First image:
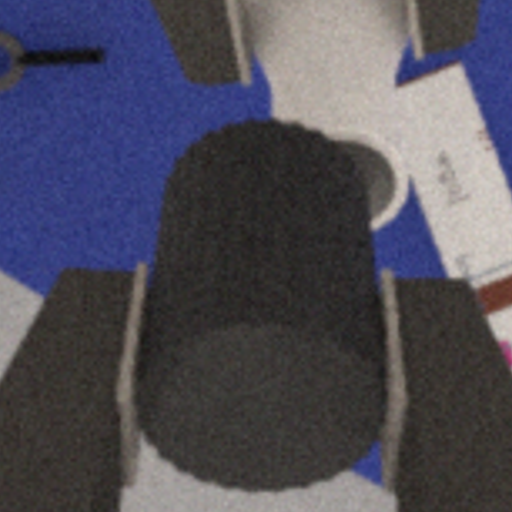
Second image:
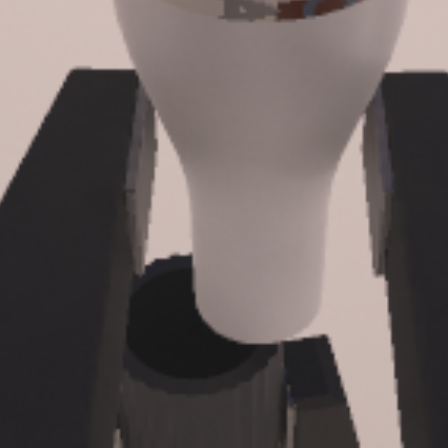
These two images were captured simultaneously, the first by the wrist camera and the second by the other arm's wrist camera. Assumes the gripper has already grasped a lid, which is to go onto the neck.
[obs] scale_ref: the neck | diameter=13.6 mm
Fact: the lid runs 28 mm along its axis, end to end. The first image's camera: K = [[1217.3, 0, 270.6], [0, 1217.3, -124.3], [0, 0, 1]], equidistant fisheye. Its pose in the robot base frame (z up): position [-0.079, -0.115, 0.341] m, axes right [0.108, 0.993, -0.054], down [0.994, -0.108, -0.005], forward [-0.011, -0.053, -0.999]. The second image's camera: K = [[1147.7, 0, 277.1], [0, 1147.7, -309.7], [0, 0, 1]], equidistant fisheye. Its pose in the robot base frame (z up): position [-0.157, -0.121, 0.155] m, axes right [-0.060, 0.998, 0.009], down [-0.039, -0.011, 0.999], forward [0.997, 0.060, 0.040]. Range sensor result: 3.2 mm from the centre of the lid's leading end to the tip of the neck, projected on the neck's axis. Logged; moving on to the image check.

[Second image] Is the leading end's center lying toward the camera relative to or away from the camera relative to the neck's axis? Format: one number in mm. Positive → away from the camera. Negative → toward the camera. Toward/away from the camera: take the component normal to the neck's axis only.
-1
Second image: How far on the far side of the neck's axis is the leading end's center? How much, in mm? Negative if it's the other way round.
-1
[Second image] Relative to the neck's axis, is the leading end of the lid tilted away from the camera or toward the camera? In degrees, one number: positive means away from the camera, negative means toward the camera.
0
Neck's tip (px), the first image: (340, 186)
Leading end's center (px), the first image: (265, 203)
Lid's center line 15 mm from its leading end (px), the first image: (263, 305)
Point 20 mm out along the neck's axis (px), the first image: (348, 322)
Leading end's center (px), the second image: (192, 321)
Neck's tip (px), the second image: (258, 294)
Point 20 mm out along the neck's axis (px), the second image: (258, 387)
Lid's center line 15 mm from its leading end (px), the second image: (197, 389)
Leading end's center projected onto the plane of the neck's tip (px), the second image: (191, 305)
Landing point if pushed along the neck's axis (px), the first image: (266, 183)
